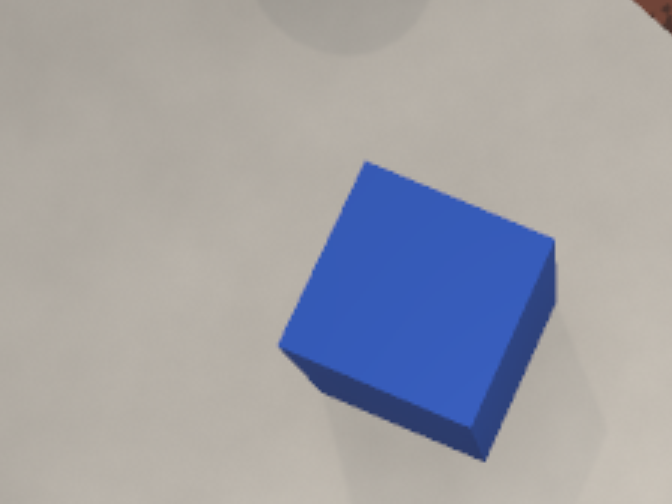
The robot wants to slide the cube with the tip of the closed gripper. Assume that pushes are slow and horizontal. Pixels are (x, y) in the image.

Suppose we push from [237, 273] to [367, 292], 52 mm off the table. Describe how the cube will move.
It slides along with almost no turn.

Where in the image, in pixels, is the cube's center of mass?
[429, 322]

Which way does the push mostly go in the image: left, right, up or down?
right
